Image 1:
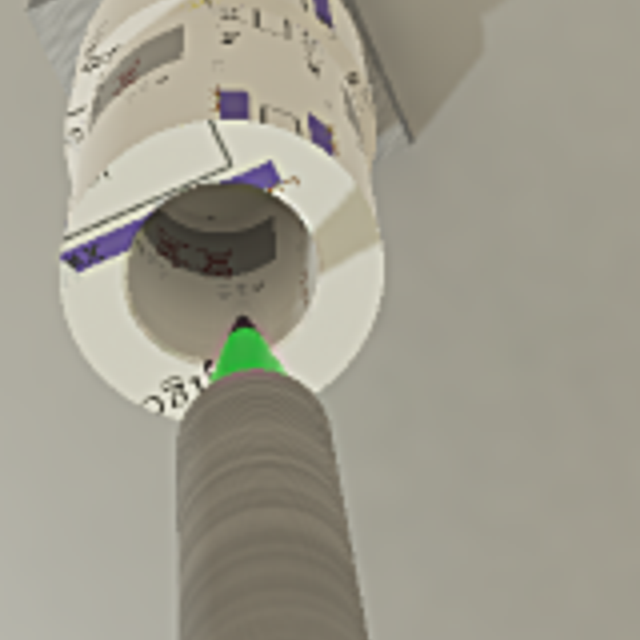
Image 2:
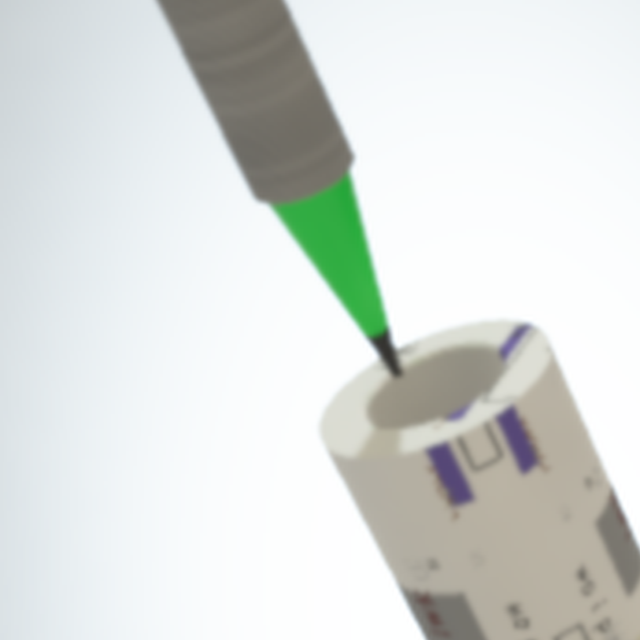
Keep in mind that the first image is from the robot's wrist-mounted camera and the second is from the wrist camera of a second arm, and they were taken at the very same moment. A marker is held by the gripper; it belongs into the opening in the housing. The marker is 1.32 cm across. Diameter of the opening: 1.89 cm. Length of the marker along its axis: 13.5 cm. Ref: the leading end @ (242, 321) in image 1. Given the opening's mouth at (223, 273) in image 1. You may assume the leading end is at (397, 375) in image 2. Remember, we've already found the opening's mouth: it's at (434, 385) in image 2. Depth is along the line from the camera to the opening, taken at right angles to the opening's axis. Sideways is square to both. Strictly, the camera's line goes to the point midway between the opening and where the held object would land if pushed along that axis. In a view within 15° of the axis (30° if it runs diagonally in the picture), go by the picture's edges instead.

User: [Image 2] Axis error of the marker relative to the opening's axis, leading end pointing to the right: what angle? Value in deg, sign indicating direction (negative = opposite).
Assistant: -1

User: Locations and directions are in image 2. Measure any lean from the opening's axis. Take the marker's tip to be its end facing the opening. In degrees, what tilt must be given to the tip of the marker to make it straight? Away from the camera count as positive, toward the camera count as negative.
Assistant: -4°

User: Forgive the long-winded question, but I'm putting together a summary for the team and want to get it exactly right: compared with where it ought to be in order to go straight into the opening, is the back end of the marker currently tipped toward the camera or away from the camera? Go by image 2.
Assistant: Toward

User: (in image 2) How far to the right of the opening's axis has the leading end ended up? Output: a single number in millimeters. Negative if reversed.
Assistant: -3.6

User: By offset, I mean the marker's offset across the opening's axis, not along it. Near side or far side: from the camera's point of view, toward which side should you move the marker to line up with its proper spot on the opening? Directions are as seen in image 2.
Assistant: Near side

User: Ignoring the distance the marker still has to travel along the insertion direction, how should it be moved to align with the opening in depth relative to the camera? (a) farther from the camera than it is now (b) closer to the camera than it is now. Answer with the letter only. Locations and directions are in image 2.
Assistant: b
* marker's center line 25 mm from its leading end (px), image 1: (252, 422)
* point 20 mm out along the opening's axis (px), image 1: (223, 362)
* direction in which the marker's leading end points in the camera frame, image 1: [-0.13, -0.11, 0.99]
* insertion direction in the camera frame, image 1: [-0.10, -0.18, 0.98]
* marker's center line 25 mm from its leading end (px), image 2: (318, 206)
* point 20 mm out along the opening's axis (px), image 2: (368, 248)
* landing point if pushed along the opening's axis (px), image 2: (403, 388)
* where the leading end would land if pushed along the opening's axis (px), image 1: (242, 313)

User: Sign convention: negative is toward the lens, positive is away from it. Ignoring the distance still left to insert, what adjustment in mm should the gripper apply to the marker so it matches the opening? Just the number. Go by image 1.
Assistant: -4.2

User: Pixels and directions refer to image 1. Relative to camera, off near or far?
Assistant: Far
